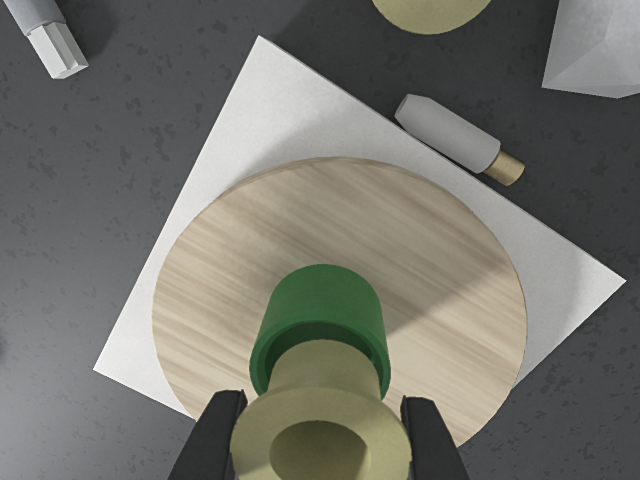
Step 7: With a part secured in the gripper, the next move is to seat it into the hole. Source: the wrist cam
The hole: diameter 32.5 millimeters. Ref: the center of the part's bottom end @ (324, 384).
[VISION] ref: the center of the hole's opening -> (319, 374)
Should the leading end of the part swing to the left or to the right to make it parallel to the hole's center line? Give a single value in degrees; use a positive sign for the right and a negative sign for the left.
0.0
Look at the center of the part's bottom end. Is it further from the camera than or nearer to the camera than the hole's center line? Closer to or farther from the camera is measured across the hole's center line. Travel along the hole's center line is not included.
further
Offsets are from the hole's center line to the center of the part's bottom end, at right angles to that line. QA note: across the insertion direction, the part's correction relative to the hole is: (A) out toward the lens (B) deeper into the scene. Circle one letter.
A
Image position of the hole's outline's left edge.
(263, 369)
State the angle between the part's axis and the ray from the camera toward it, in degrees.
41.6 degrees
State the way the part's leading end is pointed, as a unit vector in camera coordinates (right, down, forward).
[0.06, -0.37, 0.93]
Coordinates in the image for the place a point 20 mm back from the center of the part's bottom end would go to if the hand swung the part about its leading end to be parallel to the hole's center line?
(320, 443)
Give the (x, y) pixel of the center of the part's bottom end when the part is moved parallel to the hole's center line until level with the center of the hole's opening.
(324, 380)
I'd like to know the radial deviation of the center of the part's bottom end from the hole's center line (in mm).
3 mm
